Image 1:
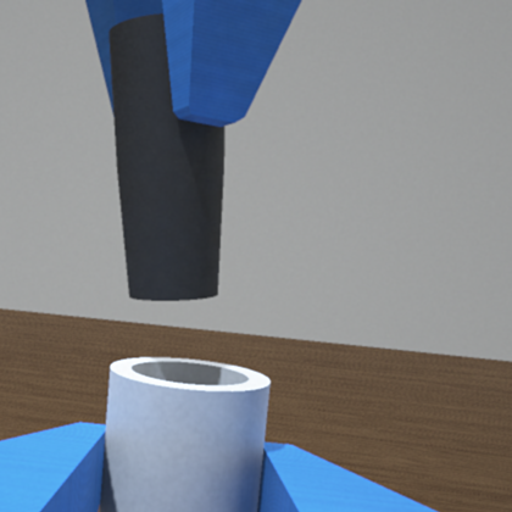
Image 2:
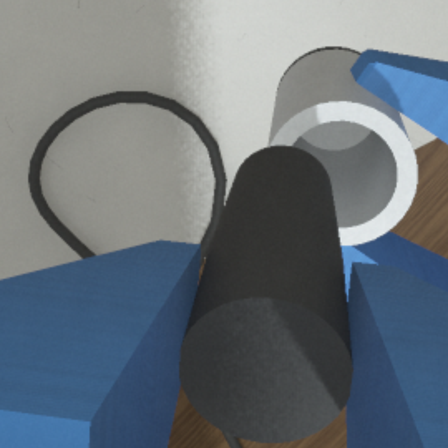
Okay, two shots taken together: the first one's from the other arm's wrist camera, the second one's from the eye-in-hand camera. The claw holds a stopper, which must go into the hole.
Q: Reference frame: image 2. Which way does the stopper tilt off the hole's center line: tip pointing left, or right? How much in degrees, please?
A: 0.7° right

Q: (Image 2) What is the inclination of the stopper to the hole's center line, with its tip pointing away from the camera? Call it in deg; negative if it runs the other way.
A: -6.8

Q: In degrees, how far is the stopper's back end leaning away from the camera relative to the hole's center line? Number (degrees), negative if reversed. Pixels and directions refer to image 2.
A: 6.8

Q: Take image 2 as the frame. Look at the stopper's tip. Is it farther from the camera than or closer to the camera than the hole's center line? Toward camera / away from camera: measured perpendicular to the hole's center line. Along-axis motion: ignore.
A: closer

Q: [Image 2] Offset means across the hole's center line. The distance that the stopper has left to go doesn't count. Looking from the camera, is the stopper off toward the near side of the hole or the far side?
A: Near side

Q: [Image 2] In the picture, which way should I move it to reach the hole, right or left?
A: right

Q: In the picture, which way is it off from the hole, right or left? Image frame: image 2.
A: left

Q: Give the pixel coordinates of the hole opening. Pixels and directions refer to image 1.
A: (189, 372)

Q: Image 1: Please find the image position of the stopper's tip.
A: (173, 295)

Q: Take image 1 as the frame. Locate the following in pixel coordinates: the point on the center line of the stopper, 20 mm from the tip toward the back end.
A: (169, 148)

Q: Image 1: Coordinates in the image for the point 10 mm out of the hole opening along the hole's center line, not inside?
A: (196, 296)

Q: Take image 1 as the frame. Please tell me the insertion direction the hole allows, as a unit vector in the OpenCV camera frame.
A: [-0.08, 0.99, 0.10]

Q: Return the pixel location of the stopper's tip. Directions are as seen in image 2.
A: (282, 190)

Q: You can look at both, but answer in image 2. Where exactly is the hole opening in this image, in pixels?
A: (340, 175)

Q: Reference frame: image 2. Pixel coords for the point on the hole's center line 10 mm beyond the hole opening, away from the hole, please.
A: (342, 201)

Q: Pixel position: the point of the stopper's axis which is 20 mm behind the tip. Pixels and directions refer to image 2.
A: (273, 278)

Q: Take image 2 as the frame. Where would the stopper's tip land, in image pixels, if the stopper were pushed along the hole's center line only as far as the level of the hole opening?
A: (284, 166)

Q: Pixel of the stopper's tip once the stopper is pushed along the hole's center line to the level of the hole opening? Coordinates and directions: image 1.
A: (167, 361)

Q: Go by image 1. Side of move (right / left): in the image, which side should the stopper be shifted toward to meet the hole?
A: Right

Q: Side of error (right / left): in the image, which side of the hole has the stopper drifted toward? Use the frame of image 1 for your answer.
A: Left
